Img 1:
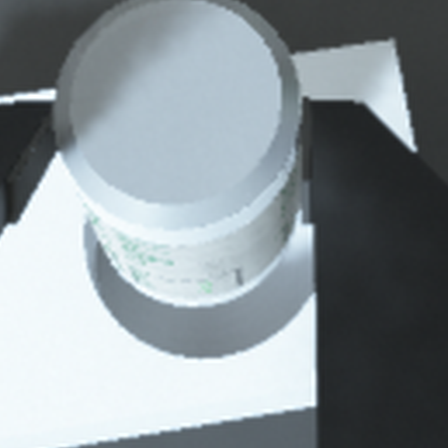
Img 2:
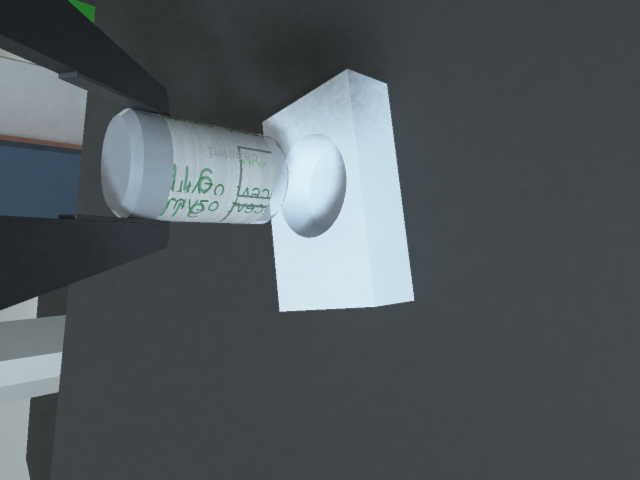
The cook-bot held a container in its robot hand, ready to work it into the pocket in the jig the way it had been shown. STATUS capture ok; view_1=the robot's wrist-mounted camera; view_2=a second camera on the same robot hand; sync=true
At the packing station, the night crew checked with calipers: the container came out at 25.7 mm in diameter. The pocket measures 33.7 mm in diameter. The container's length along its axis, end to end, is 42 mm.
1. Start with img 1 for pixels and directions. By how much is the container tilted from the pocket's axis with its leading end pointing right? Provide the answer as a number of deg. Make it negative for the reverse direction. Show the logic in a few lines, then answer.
Leading end at [198, 202]
30 mm back along its center line: [183, 132]
If it were straight, that would be at [182, 132]
The difference has a component of 1.0 px right
At about 9.14 px/mm, that's 1.0 / 9.14 = 0.1 mm
Its tail end leans asin(0.1 / 30) = 0° that way
Answer: 0

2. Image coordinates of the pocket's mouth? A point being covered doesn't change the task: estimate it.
[206, 227]

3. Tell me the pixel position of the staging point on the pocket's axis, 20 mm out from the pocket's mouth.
[198, 189]

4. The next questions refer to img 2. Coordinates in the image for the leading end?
[266, 180]

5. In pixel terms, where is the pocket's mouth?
[309, 186]

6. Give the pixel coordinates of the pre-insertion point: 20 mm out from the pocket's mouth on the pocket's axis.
[258, 180]

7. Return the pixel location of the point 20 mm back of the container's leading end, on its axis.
[203, 173]

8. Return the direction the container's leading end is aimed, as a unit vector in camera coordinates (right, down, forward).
[0.74, 0.00, 0.67]

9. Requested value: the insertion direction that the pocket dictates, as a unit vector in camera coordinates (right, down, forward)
[0.74, 0.00, 0.67]

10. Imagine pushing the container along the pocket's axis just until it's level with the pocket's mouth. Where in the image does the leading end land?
[311, 186]

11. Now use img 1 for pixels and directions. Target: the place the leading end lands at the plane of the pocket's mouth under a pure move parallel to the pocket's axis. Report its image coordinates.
[206, 235]

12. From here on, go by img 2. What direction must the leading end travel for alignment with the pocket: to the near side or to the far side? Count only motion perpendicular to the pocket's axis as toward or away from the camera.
Far side

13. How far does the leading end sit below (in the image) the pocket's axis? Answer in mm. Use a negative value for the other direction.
-0.2
